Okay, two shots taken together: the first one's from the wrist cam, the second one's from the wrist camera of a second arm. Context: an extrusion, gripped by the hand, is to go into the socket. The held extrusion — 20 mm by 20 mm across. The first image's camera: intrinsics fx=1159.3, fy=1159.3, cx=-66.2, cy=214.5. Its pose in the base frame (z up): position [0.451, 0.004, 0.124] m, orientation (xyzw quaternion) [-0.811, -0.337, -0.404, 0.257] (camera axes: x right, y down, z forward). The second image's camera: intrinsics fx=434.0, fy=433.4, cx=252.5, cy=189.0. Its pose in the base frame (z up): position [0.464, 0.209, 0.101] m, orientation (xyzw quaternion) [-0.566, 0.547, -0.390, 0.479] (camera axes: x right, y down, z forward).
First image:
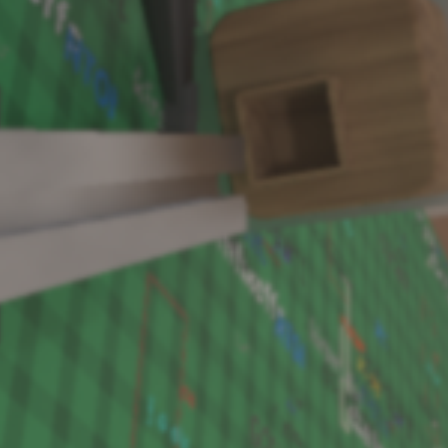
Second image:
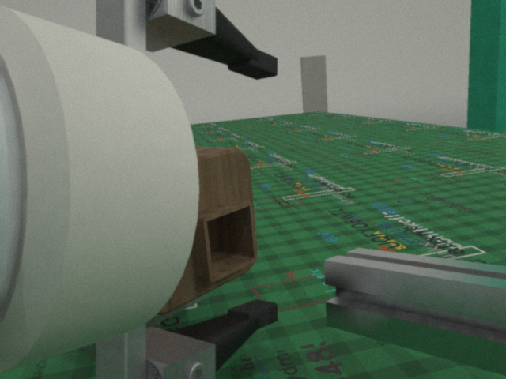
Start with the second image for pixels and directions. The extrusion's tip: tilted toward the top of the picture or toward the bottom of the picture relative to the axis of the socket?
down

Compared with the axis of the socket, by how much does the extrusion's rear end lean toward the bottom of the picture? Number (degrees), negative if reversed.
-4.9

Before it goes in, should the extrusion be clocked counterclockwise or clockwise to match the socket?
counterclockwise

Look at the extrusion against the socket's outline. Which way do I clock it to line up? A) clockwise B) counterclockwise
B

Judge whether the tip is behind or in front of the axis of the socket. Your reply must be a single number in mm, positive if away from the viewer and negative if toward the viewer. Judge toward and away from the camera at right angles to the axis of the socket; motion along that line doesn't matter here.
14.2

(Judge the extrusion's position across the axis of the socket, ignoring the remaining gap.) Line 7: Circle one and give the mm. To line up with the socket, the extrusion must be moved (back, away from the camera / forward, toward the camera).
Forward, toward the camera, 14.2 mm
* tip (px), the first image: [198, 184]
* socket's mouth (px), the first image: [290, 131]
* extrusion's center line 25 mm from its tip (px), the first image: [163, 188]
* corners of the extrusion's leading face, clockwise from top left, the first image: [151, 139], [244, 135], [246, 230], [153, 230]
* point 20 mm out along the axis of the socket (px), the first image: [264, 129]
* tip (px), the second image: [343, 284]
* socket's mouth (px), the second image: [232, 240]
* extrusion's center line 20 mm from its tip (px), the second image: [404, 297]
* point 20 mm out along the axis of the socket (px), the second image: [274, 252]
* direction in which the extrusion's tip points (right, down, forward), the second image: [-0.73, -0.02, 0.68]
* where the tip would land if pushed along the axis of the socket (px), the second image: [254, 258]
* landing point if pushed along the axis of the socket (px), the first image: [254, 181]

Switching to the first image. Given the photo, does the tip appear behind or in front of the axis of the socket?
behind

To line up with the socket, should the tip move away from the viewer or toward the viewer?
toward
